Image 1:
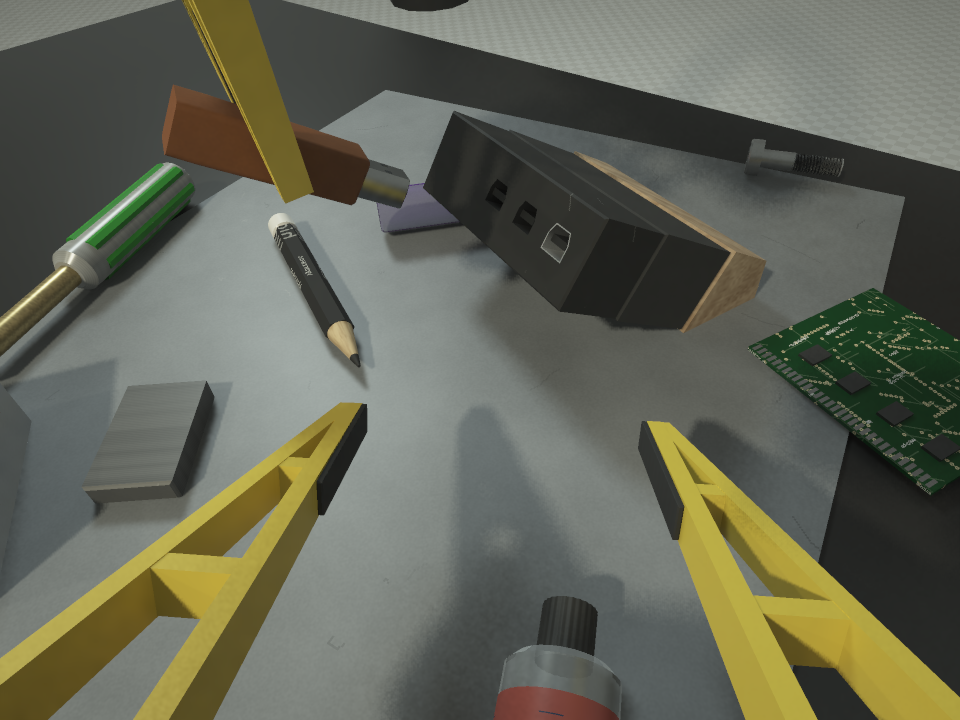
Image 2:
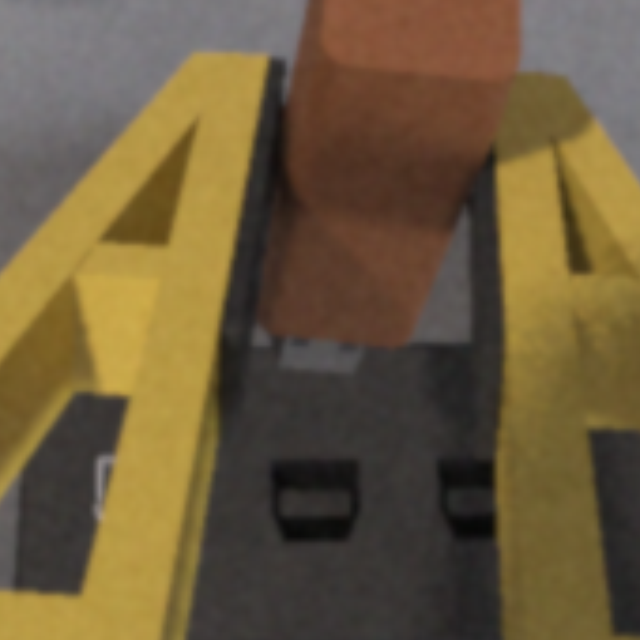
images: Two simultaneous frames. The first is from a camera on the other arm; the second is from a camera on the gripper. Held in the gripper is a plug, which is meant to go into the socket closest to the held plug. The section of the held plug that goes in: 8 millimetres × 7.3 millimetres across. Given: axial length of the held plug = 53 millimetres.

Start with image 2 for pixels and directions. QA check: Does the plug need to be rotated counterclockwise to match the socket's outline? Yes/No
Yes
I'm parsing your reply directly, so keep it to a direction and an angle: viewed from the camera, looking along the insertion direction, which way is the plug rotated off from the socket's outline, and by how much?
clockwise 4.6°
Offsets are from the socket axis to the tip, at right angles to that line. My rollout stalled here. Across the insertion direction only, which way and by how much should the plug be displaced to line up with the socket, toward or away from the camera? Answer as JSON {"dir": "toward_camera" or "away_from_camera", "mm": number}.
{"dir": "toward_camera", "mm": 1.1}
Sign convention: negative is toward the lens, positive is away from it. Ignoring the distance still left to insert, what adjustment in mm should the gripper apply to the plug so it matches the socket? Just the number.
-1.1
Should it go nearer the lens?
Yes
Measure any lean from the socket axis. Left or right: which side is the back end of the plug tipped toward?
Right
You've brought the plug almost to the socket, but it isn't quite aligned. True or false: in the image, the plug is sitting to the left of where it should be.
False
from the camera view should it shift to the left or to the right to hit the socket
to the left
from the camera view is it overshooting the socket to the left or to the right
to the right
